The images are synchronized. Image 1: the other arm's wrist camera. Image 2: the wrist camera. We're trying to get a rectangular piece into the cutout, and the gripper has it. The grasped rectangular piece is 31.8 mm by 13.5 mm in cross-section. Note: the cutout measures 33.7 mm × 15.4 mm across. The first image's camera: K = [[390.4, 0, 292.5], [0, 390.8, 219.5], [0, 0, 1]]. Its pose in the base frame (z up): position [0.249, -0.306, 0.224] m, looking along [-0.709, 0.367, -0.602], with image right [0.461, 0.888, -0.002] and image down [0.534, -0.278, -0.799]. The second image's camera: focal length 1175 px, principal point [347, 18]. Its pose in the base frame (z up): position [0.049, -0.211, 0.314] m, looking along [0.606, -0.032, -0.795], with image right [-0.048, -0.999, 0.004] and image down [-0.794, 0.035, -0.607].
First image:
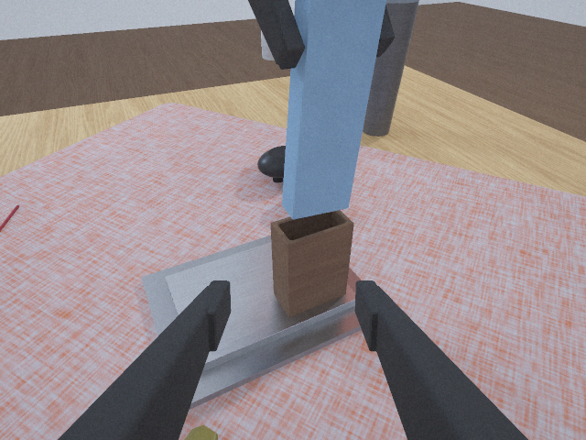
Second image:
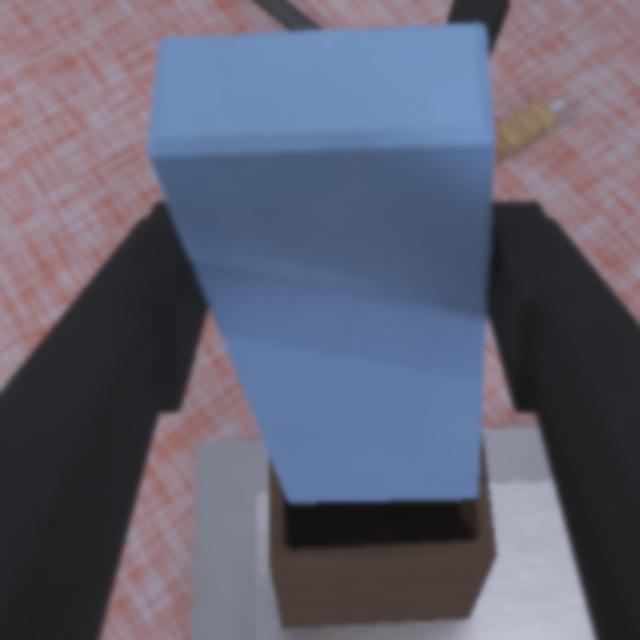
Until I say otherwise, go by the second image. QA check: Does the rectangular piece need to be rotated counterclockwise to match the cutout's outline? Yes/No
Yes

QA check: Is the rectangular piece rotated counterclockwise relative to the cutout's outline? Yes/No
No

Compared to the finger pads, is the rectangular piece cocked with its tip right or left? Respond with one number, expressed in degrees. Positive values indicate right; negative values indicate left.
4.3

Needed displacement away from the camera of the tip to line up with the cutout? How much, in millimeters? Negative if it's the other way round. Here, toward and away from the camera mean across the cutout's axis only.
-2.8

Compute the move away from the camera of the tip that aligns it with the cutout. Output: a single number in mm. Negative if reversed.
-2.8

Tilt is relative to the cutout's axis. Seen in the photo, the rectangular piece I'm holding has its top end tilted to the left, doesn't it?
Yes

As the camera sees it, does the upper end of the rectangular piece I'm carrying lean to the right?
No
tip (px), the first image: [315, 208]
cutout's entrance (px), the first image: [312, 222]
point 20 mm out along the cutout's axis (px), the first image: [313, 190]
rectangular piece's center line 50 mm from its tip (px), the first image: [327, 112]
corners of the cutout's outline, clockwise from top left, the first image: [277, 223], [331, 206], [347, 221], [290, 240]
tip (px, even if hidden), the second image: [381, 461]
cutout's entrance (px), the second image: [379, 496]
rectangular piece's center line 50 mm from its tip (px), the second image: [363, 348]
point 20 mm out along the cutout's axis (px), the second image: [383, 462]
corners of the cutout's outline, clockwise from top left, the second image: [283, 456], [470, 448], [480, 538], [284, 548]
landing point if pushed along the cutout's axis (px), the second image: [380, 480]
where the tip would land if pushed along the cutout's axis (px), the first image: [314, 225]
